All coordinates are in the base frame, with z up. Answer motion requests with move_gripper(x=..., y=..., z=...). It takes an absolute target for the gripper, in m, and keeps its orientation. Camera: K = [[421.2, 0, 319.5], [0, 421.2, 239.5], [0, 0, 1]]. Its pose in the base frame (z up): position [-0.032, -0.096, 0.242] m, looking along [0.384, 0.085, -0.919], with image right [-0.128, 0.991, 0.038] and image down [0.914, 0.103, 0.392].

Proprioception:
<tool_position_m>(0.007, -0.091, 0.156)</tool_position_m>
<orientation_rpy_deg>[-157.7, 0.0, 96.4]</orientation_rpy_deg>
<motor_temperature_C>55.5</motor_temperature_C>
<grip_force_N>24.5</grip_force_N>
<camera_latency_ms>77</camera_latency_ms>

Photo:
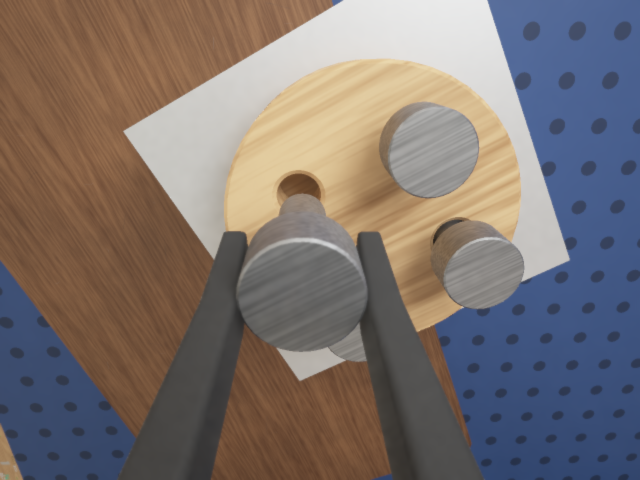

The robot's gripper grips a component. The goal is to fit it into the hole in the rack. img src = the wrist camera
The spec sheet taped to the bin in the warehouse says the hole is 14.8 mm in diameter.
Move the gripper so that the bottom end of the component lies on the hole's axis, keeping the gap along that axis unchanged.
move_gripper(x=0.009, y=-0.092, z=0.156)

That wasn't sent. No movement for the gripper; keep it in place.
move_gripper(x=0.007, y=-0.091, z=0.156)
